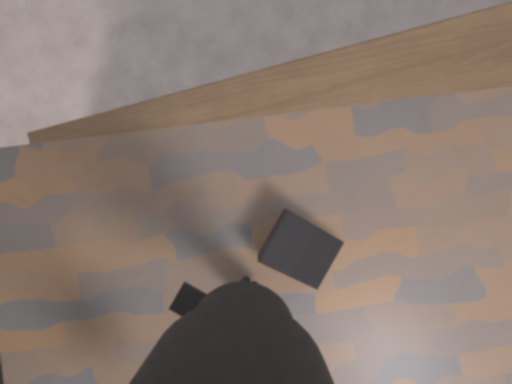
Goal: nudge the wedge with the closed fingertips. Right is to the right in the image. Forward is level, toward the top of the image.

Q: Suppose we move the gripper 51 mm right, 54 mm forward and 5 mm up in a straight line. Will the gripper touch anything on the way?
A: Yes.
